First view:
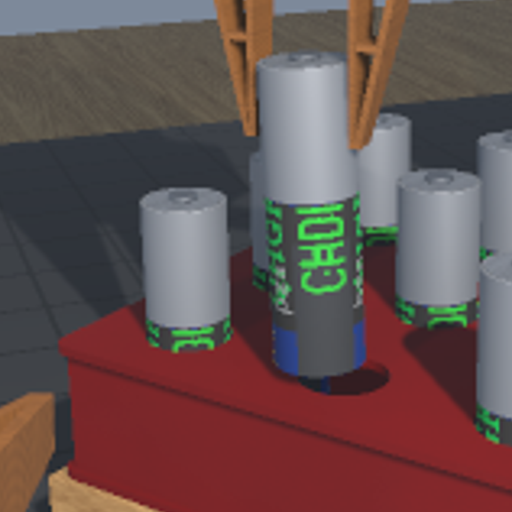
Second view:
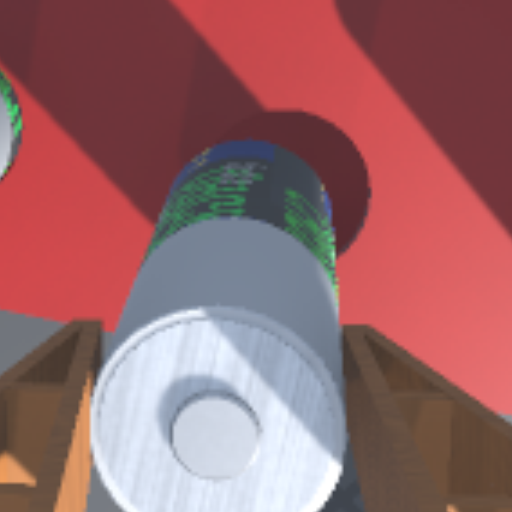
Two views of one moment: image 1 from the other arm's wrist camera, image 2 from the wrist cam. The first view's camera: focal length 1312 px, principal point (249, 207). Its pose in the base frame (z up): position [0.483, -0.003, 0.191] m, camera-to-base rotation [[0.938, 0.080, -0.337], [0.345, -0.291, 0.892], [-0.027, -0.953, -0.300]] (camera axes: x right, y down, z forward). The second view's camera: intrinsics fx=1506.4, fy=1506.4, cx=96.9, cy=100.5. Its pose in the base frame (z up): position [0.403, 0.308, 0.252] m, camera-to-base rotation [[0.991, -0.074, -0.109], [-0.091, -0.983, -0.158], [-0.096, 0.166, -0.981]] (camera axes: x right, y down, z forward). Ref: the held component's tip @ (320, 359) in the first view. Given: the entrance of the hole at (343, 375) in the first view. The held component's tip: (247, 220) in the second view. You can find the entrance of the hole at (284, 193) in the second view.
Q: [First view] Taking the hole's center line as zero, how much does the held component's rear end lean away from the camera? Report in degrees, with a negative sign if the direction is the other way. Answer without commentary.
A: 1

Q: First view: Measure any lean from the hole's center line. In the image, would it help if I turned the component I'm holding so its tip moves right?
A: No

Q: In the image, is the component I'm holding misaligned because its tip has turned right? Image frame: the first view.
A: Yes

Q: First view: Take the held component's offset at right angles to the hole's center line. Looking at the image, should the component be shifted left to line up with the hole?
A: No

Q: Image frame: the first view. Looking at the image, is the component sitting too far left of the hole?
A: Yes
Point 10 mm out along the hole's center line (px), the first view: (343, 335)
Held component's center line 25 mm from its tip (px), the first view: (314, 257)
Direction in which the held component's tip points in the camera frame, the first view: [0.06, 0.96, 0.28]
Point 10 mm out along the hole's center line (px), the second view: (286, 211)
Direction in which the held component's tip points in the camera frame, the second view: [0.13, -0.17, 0.98]
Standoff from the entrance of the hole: 4.2 mm
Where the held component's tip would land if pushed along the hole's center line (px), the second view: (247, 212)
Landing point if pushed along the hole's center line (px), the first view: (320, 376)

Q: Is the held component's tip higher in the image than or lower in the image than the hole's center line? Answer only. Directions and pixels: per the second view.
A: Lower

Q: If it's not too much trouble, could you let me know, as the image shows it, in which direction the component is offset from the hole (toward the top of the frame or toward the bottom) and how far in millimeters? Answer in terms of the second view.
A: Toward the bottom of the frame, 2.7 mm
